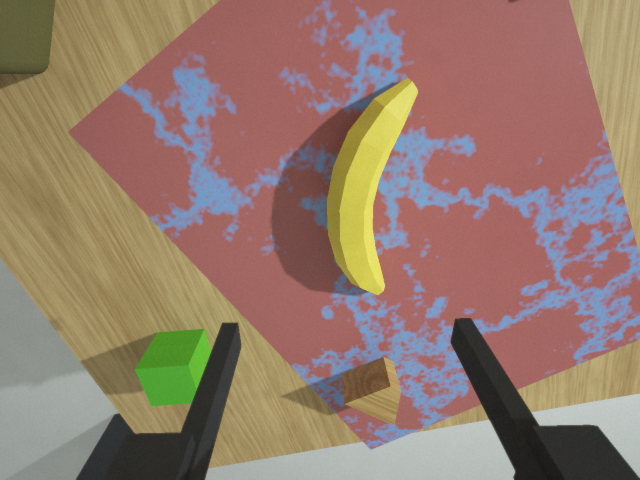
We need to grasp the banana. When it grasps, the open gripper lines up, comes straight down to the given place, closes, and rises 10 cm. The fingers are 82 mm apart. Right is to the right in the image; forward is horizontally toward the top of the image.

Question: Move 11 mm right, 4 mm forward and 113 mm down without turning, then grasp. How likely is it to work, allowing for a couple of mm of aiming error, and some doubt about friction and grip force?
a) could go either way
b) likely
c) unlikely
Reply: c

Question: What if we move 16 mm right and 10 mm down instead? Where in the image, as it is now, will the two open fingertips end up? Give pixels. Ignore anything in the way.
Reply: [282, 317] and [481, 313]

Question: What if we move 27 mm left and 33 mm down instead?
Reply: [198, 285] and [370, 282]

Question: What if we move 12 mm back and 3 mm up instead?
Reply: [241, 362] and [449, 358]

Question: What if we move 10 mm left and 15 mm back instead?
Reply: [220, 362] and [422, 359]

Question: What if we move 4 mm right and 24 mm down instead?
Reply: [259, 296] and [442, 293]

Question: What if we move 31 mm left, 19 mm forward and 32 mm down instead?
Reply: [180, 251] and [363, 248]

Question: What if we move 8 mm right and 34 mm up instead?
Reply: [245, 411] and [521, 406]

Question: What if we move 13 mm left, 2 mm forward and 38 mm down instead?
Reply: [228, 277] and [397, 274]
